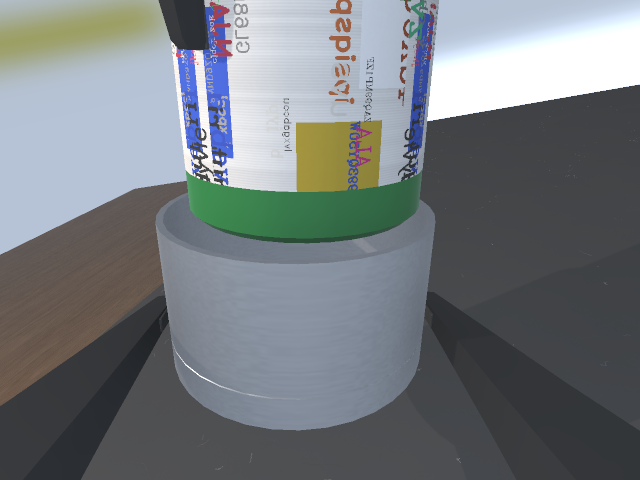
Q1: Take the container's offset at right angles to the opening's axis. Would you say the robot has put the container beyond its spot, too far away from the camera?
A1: Yes
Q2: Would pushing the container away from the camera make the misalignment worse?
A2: Yes
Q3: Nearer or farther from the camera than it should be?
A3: farther
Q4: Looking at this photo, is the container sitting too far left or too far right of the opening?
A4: It's sitting too far right.
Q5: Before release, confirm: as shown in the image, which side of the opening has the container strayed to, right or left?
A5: Right
